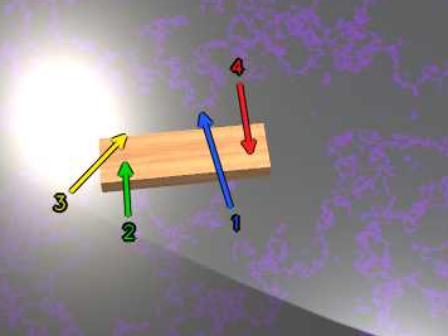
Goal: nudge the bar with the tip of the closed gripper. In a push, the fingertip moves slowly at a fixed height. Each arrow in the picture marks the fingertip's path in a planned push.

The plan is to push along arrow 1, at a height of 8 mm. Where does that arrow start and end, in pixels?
From [230, 206] to [202, 115]

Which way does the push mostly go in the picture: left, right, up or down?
up

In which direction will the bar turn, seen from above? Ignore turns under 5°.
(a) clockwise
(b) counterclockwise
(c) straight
b
